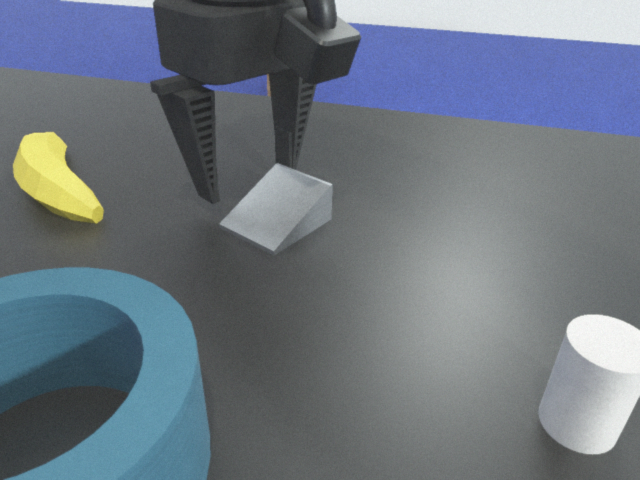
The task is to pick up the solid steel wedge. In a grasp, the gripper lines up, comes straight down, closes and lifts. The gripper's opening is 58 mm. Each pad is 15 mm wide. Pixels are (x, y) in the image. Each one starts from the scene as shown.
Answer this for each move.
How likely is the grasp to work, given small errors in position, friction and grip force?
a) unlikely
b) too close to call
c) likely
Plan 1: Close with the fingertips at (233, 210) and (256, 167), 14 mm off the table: a
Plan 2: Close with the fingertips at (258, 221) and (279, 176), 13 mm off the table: a
